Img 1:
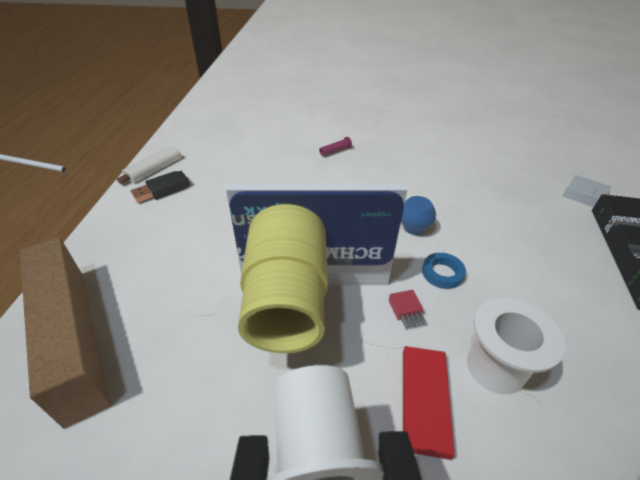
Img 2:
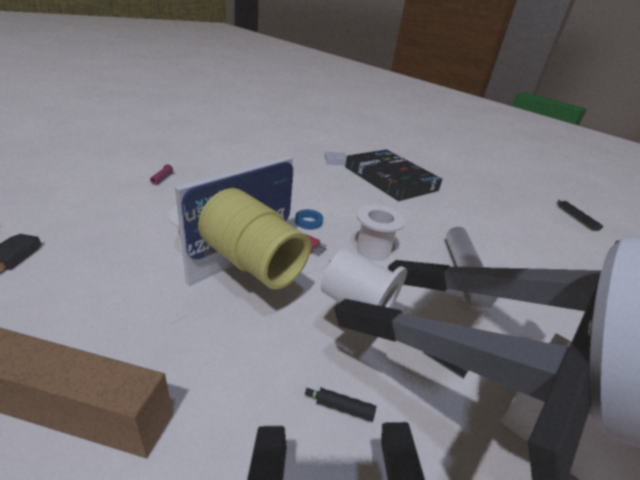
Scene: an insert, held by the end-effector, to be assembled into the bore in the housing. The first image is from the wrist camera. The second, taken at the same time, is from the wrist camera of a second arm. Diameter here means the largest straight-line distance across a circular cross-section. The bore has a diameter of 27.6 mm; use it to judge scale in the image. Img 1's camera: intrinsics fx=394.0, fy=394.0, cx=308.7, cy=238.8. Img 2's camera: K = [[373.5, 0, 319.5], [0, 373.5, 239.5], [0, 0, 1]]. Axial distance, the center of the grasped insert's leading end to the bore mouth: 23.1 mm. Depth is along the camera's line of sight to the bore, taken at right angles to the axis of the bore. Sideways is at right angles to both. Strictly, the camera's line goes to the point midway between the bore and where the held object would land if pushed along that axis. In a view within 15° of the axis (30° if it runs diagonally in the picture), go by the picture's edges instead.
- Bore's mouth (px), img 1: (281, 330)
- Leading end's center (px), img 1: (311, 383)
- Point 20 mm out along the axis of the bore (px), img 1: (278, 378)
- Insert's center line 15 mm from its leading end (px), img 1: (317, 428)
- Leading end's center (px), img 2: (335, 270)
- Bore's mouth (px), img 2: (288, 261)
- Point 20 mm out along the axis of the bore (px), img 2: (315, 280)
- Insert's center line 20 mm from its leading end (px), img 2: (368, 289)
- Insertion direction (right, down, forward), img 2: [-0.72, -0.45, 0.52]
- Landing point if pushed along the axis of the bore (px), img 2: (304, 249)
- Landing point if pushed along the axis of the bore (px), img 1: (311, 327)

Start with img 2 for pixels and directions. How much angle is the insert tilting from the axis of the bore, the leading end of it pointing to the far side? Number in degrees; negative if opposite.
-7

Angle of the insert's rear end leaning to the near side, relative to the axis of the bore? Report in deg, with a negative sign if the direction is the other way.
-7

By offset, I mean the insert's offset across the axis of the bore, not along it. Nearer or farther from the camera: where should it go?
nearer

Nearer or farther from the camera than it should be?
farther

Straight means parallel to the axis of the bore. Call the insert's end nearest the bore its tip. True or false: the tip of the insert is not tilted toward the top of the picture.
True

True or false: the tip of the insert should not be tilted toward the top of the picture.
False

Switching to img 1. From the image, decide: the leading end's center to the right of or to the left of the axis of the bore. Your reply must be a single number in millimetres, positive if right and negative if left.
12

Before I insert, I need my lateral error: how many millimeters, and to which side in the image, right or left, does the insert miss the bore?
12 mm, right
